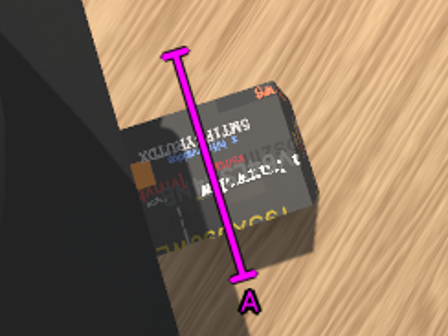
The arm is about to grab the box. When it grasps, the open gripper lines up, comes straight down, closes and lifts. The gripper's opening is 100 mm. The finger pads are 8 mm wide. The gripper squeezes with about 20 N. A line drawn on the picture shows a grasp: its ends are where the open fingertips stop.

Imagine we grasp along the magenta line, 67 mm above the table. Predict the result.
It's held firmly, and lifts cleanly.
